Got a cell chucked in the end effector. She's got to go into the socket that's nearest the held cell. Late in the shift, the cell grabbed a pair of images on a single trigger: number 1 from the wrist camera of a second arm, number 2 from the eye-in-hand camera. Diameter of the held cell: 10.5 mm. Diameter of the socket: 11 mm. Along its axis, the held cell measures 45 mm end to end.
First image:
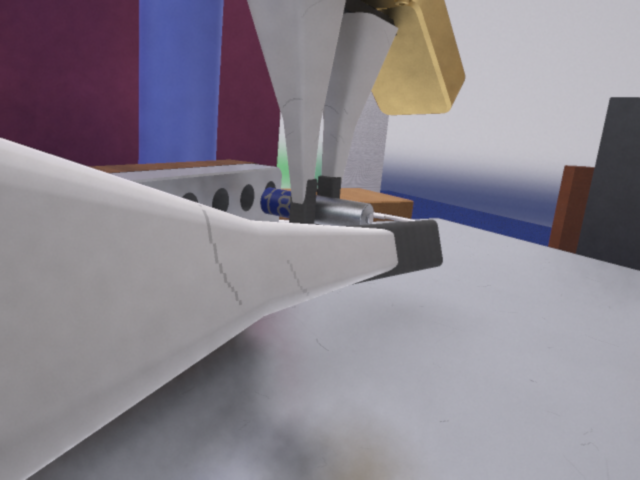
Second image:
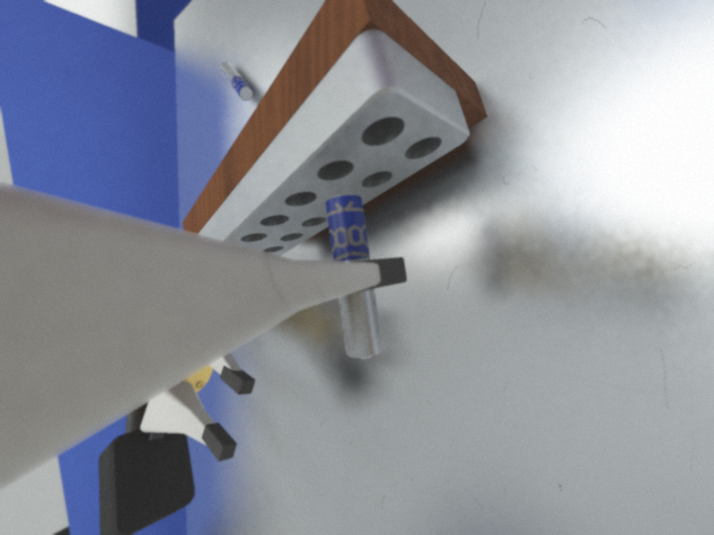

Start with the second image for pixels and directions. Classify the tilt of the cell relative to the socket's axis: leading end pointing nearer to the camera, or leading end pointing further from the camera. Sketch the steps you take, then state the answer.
If it were straight, the cell would be seen about 69° from end-on
It's seen about 74° from end-on
Its back end leans 74 - 69 = 5° further from the camera, so its leading end points nearer to the camera
Answer: Nearer

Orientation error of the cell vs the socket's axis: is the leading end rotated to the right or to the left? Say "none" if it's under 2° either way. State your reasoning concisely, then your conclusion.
Leading end at x=343, y=199
30 mm back along its center line: x=358, y=303
If it were straight, that would be at x=370, y=301
The difference has a component of 13.0 px to the left
At about 3.59 px/mm, that's 13.0 / 3.59 = 3.6 mm
Its back end leans asin(3.6 / 30) = 7° that way, so its leading end points to the right
Answer: Right

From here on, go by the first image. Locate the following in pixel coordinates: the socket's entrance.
x=247, y=197

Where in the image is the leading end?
x=267, y=200

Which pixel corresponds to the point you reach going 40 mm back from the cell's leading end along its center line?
x=357, y=216

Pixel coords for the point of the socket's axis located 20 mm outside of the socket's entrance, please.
x=292, y=204

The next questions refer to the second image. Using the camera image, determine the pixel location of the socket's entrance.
x=335, y=171

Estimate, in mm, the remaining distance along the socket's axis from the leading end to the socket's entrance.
9.1 mm

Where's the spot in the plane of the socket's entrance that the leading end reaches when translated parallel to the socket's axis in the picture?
x=335, y=170

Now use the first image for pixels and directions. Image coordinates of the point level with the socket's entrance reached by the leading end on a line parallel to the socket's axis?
x=247, y=197

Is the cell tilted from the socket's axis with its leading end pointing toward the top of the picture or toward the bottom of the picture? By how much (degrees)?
Up, 1°

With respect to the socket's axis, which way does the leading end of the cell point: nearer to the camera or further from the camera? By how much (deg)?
Further, 9°
